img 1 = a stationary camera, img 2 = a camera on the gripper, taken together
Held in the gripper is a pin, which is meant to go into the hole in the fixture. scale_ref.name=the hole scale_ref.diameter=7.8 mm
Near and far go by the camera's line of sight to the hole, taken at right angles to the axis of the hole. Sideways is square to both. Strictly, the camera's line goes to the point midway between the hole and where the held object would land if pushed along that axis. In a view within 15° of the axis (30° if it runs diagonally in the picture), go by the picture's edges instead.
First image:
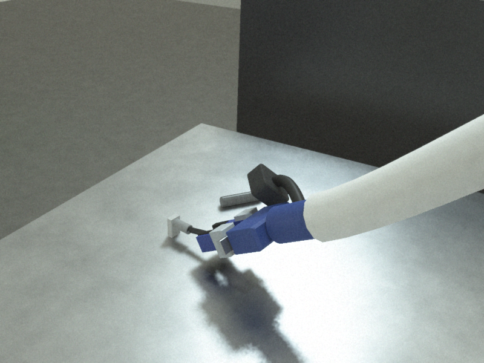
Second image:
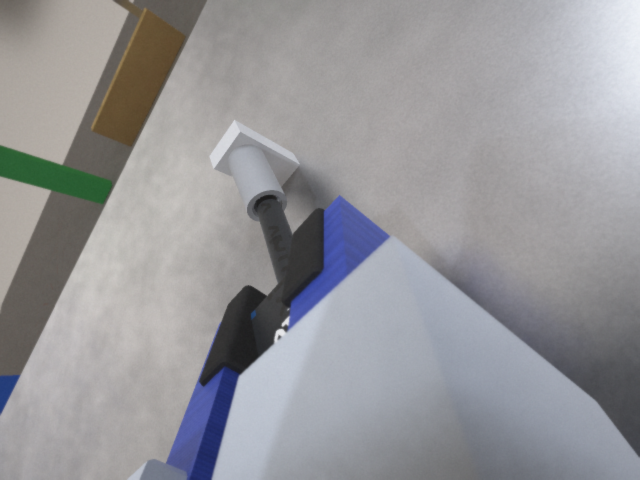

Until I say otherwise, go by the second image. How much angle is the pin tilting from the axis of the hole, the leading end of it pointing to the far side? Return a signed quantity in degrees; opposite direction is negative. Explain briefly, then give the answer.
Leading end at (269, 209)
20 mm back along its center line: (284, 254)
If it were straight, that would be at (292, 261)
The difference has a component of 8.0 px to the near side
At about 2.27 px/mm, that's 8.0 / 2.27 = 3.5 mm
Its tail end leans asin(3.5 / 20) = 10° that way, so its leading end points to the far side
=> 10
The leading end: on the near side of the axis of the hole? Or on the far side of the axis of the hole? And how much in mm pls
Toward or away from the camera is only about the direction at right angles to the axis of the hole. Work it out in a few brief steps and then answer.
The second image: leading end at (269, 209), hole at (267, 206)
The first image: leading end at (191, 230), hole at (189, 229)
Let g be the gap along the axis, d the offset away from the second image's camera, and s the offset to the right in the second image
s ≈ 0.2 mm
In the second image it looks 1.1 mm out along the axis: 0.71 g + 0.7 d = 1.1
In the first image it looks -0.7 mm across the axis (down is positive): 0.99 d - 0.13 s = -0.7
Solving: g = 2.2 mm, d = -0.7 mm
=> Near side, 0.7 mm
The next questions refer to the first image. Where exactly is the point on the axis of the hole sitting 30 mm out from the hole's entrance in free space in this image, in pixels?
(207, 238)
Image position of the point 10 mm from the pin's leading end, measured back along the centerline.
(197, 231)
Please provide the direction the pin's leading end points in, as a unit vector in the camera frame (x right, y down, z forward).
[-0.81, -0.13, 0.57]
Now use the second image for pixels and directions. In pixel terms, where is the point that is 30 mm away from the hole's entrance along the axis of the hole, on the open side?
(303, 286)
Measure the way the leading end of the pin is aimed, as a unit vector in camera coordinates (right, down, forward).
[-0.30, -0.63, 0.72]
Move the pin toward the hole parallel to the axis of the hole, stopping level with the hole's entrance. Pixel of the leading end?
(267, 204)
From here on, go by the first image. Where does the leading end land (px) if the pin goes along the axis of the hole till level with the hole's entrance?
(189, 229)
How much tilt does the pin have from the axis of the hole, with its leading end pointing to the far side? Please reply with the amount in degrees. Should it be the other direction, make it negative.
5
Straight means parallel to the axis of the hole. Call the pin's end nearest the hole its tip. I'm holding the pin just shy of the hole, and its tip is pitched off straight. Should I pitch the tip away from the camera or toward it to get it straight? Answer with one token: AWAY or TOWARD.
TOWARD
